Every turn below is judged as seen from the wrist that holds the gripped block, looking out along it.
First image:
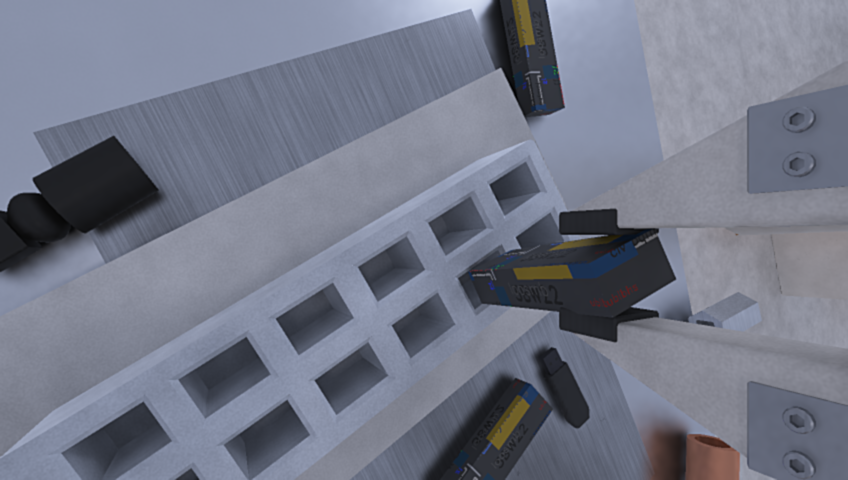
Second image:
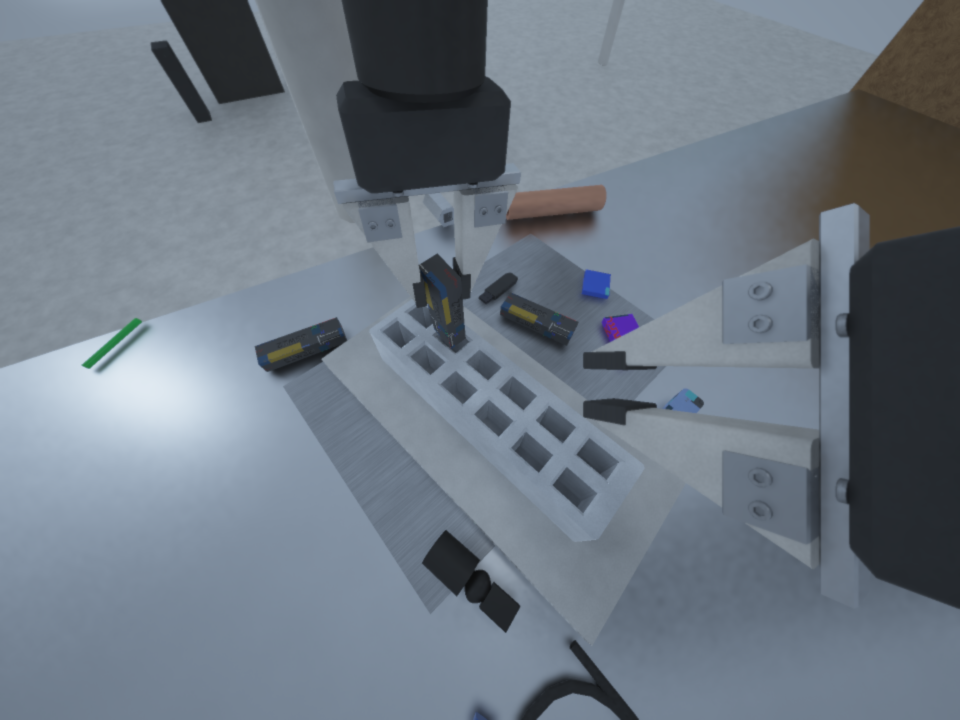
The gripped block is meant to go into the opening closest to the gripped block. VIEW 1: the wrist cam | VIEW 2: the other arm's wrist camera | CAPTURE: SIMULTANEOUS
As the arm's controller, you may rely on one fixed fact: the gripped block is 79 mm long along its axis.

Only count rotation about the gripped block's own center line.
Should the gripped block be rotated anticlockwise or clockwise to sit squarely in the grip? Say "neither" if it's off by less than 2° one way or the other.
clockwise
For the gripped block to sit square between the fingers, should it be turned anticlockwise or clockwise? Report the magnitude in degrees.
clockwise, 23°
